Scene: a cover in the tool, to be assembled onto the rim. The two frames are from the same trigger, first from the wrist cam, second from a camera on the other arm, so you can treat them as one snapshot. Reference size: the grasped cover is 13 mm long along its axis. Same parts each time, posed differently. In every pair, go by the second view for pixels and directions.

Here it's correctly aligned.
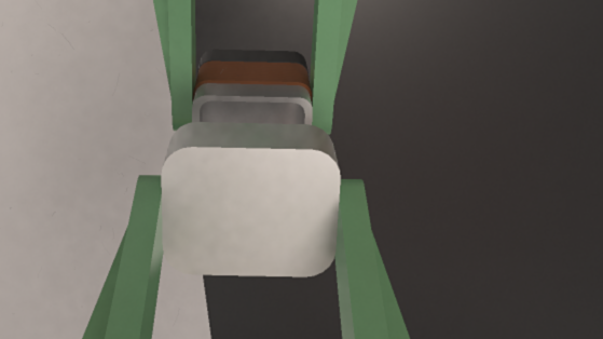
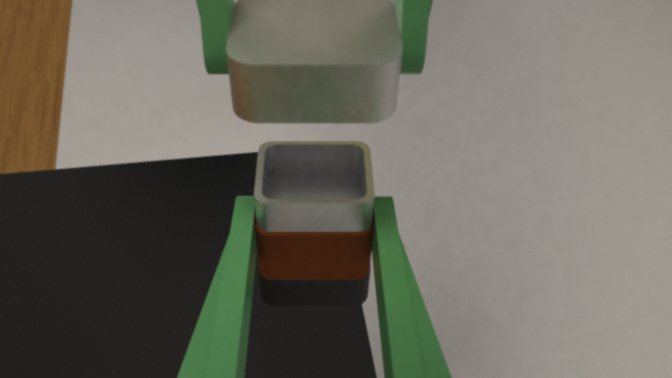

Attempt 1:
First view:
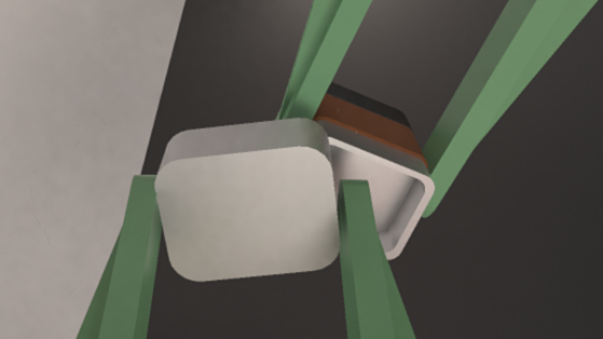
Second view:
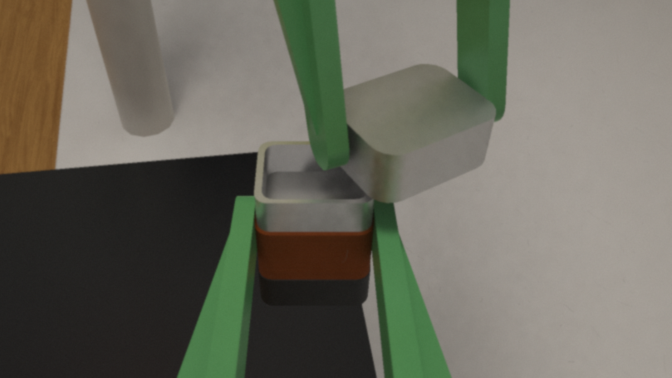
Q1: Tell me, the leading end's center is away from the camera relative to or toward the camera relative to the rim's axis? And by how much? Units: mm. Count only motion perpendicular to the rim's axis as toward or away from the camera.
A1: away, 5.8 mm
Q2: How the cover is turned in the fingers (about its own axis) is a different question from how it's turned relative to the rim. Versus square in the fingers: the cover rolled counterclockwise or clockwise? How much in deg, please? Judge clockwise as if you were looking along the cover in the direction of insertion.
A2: counterclockwise, 9.1 degrees
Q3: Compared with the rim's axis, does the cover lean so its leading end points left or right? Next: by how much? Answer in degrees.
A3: left, 0.3 degrees
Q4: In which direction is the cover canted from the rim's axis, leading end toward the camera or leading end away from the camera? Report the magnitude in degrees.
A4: toward, 2.9 degrees
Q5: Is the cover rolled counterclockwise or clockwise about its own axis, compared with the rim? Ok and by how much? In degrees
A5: counterclockwise, 30.6 degrees
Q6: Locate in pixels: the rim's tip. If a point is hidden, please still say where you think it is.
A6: x=314, y=170
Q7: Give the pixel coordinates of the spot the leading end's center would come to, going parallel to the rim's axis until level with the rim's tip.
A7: x=404, y=158
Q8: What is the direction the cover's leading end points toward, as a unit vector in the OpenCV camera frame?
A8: [-0.01, 0.77, 0.64]
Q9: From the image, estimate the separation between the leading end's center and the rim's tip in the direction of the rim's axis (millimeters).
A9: 1.8 mm
